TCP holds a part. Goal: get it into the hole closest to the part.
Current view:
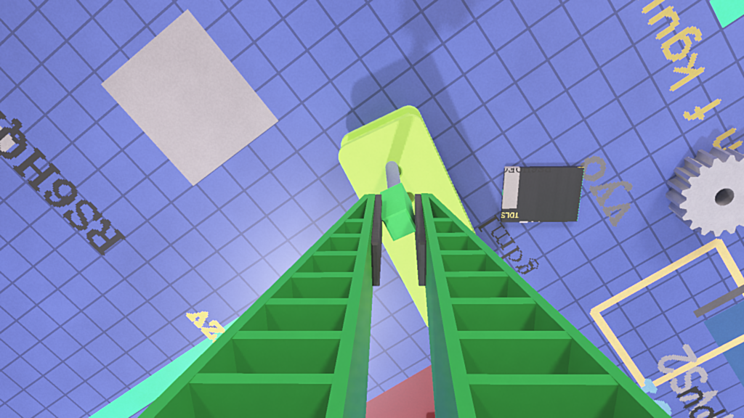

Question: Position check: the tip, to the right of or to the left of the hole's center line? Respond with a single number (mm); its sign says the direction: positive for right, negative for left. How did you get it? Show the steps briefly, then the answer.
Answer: Tip at (391, 167), hole at (394, 171)
Gap along the axis ≈ 0.2 mm
Pushed straight in, it lands at (391, 166)
Its miss has a component of 3.0 px left
Scale that way ≈ 2.76 px/mm
Offset = 3.0 / 2.76 = 1.1 mm
Final answer: -1.1
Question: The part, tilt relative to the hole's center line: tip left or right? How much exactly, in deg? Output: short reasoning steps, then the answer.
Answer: Tip at (391, 167)
50 mm back along its center line: (399, 222)
If it were straight, that would be at (394, 222)
The difference has a component of 4.6 px right
At about 3.57 px/mm, that's 4.6 / 3.57 = 1.3 mm
Its back end leans asin(1.3 / 50) = 1° that way, so its tip points left
Final answer: Left, 1 deg
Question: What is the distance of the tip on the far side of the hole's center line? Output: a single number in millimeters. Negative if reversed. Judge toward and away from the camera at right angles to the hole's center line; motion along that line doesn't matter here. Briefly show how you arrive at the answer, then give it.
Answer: Tip at (391, 167), hole at (394, 171)
Gap along the axis ≈ 0.2 mm
Pushed straight in, it lands at (391, 166)
Its miss has a component of 5.2 px to the near side
Scale that way ≈ 2.62 px/mm
Offset = 5.2 / 2.62 = 2.0 mm
Final answer: -2.0
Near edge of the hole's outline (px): (394, 165)
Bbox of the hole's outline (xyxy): [388, 165, 401, 178]
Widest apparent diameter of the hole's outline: 13 px
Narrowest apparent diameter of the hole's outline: 13 px
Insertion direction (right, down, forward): [0.01, -0.38, 0.93]
